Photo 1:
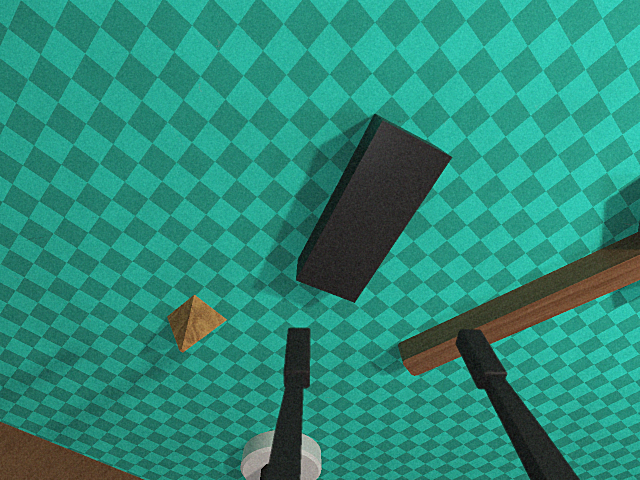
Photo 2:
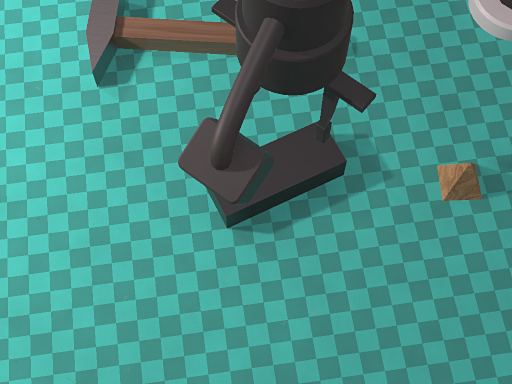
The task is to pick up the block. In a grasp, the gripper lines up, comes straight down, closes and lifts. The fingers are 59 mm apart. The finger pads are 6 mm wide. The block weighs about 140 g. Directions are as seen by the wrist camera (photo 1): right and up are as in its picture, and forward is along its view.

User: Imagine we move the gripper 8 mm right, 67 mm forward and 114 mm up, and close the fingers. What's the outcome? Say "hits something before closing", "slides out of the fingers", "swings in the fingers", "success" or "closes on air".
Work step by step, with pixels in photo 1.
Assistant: Open fingertips: [326, 113] and [423, 116]
Their height above the table: 9 mm
Way in: clear.
The fingers overlap it by 19 mm from their tips.
They meet a corner or a slope.
That's too steep for friction to hold.
Answer: slides out of the fingers

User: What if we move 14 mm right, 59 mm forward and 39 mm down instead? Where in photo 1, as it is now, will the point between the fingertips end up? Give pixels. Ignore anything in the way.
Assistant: [388, 373]

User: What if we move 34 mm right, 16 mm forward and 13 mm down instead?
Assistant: [453, 354]

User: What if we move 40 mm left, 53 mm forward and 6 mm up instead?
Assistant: [294, 297]

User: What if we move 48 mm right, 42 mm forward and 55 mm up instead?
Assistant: [459, 209]

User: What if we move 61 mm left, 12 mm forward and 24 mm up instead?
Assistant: [239, 273]

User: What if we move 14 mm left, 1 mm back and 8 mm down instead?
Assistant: [349, 357]

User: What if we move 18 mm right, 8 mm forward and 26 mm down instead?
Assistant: [423, 391]
